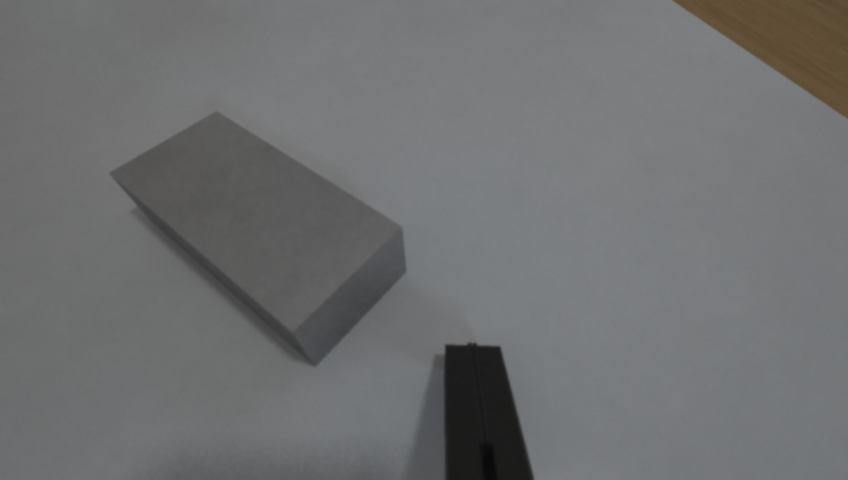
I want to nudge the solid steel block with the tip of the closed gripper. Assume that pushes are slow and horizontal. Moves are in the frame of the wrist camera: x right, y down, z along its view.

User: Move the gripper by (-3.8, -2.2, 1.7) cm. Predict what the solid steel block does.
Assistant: It slides along with almost no turn.
